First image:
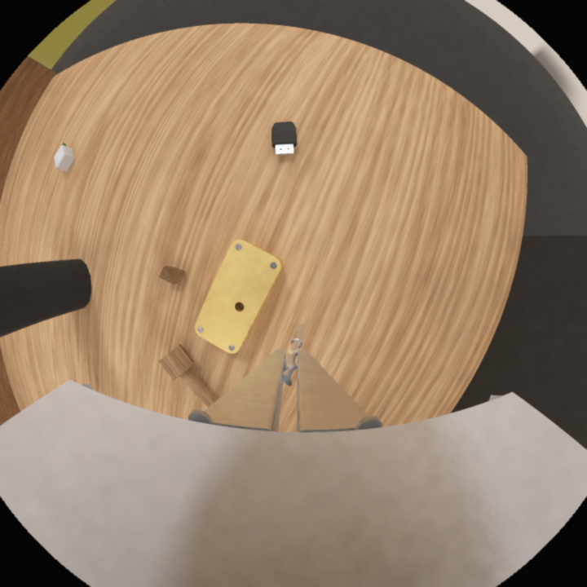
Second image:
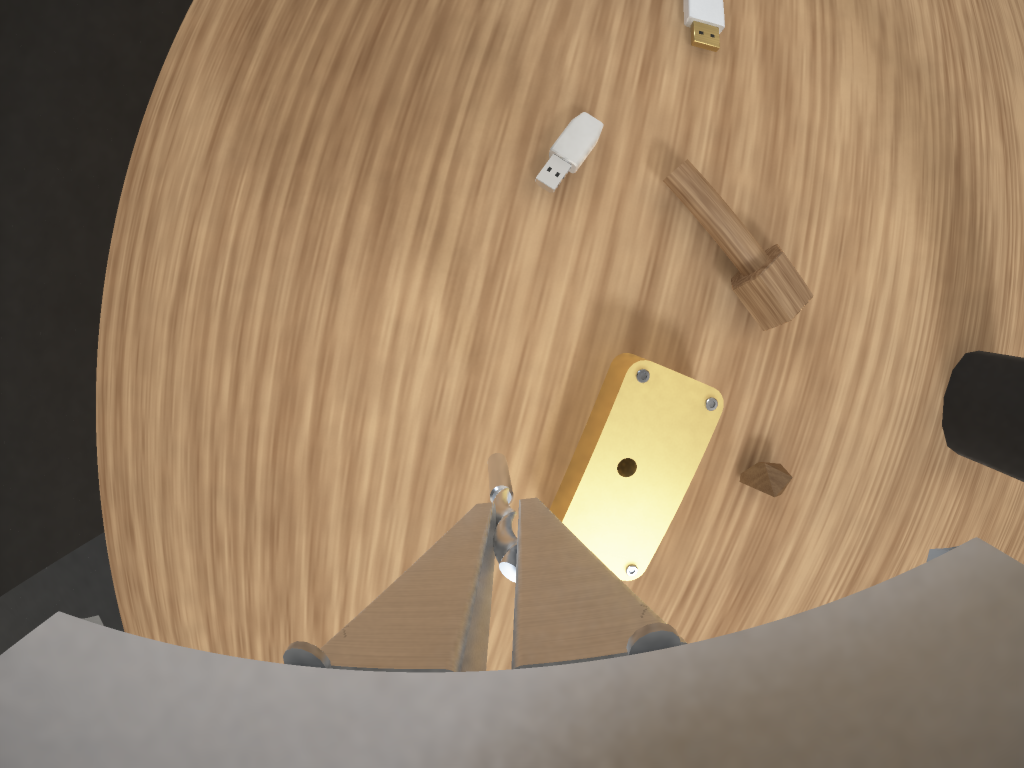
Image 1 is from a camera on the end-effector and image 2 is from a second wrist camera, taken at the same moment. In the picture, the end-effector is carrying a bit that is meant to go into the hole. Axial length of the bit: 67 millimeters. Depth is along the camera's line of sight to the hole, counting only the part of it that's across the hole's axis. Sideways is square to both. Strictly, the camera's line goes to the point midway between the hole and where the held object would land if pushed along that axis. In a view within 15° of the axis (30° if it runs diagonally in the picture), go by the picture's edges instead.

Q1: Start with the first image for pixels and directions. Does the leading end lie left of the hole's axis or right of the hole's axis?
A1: right
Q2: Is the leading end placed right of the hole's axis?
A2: yes
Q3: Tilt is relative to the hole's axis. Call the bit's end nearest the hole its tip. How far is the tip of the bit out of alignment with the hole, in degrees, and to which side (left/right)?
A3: 5 degrees, right
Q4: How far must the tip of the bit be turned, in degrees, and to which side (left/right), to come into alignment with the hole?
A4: 5 degrees, left
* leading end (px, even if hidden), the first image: (300, 327)
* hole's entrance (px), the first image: (239, 306)
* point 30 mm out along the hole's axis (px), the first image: (226, 318)
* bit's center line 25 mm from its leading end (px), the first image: (297, 340)
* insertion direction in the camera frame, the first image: [0.02, -0.16, 0.99]
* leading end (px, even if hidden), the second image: (497, 461)
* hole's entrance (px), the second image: (627, 467)
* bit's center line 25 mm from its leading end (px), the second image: (500, 490)
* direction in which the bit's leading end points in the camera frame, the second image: [-0.07, -0.14, 0.99]
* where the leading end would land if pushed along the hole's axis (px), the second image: (498, 453)
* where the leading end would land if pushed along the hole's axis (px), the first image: (300, 323)
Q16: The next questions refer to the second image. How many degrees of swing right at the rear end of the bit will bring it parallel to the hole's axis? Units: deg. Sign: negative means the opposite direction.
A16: -5
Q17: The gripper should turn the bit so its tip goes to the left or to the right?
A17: So the tip goes to the right.
